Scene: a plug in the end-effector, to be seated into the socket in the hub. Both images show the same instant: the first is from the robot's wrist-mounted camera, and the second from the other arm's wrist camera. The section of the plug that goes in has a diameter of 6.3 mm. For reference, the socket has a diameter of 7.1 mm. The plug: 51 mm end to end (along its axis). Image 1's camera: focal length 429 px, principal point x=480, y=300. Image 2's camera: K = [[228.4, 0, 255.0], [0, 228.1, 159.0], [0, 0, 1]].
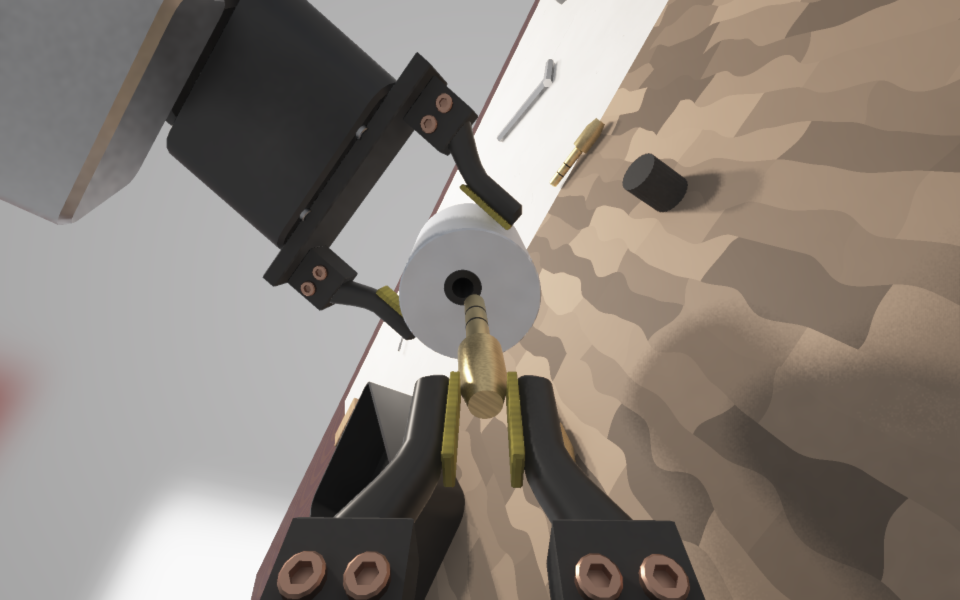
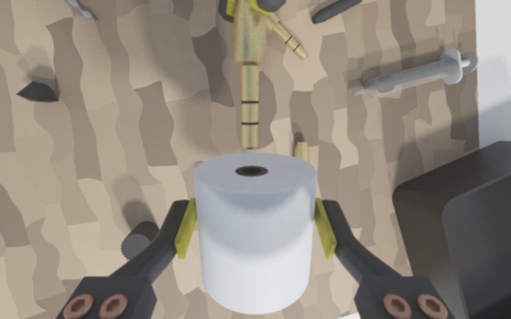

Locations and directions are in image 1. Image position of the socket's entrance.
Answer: x=462, y=287
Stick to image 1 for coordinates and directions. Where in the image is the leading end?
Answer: x=474, y=302
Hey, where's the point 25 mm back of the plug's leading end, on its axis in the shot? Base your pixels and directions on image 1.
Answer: x=478, y=342
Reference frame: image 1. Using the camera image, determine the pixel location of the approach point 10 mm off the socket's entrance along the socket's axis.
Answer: x=462, y=299
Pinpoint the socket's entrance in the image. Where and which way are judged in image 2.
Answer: x=251, y=170
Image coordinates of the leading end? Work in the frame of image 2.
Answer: x=249, y=148
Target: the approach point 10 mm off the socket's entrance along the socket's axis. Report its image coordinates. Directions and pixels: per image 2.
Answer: x=251, y=144
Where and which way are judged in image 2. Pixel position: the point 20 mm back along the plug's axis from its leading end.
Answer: x=250, y=93
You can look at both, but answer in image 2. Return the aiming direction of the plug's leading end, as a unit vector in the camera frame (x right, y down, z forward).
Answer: [-0.01, 0.97, 0.24]
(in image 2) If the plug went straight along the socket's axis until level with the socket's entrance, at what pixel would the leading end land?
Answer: x=250, y=167
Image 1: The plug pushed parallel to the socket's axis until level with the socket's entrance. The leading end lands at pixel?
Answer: x=473, y=293
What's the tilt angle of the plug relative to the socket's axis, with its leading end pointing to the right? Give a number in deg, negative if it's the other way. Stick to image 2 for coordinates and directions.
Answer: 0
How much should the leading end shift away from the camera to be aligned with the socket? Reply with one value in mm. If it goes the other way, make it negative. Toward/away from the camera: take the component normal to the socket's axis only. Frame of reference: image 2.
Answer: -4.1
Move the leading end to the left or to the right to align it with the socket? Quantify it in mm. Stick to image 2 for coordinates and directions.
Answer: 0.6 mm right
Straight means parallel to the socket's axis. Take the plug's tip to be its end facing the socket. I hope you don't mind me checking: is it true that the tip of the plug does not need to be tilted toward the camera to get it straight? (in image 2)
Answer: Yes
